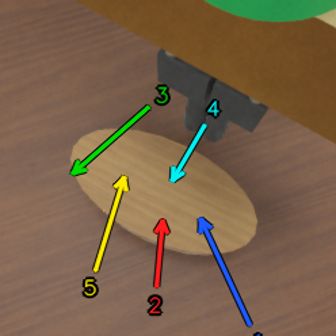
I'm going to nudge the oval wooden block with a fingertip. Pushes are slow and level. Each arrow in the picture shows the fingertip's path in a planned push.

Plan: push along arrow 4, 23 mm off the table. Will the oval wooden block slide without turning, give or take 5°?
Yes
